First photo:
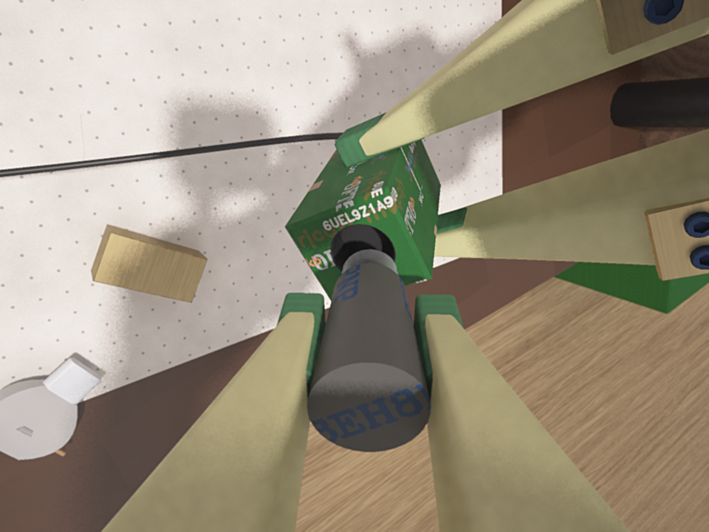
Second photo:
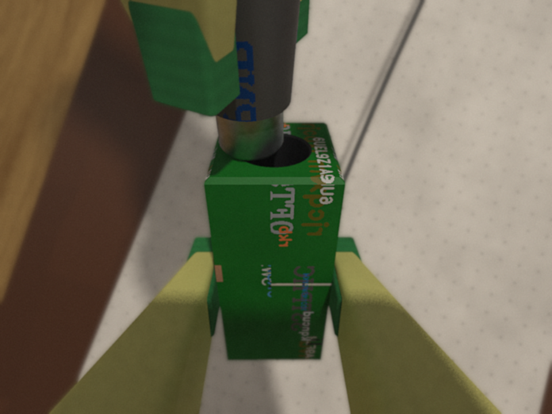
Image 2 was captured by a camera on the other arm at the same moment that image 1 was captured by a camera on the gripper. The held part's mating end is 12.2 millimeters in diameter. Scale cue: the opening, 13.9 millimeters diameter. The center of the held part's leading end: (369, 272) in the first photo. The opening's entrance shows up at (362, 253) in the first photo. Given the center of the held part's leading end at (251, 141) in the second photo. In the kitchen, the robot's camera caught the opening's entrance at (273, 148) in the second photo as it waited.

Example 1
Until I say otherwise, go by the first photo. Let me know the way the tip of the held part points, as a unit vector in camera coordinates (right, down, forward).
[0.03, -0.49, 0.87]

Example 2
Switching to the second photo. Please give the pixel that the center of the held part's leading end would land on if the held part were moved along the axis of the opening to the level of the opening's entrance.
(251, 148)

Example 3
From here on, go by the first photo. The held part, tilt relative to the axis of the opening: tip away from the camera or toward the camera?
away

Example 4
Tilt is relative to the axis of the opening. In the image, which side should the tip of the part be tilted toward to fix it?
Right

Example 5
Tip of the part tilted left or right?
Left

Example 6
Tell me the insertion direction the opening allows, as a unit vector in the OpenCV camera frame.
[0.19, -0.54, 0.82]

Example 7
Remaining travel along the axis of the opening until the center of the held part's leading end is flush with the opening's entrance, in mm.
1.5 mm

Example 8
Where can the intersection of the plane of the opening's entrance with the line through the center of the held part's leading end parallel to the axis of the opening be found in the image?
(370, 269)

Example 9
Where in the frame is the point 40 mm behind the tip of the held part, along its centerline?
(368, 409)

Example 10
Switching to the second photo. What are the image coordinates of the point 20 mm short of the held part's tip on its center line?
(244, 31)

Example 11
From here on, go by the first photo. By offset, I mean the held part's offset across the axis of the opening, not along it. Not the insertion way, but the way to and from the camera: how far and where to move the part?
3.2 mm closer to the camera

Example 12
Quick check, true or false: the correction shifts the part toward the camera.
True

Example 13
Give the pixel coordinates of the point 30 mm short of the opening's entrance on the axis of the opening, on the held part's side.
(330, 346)
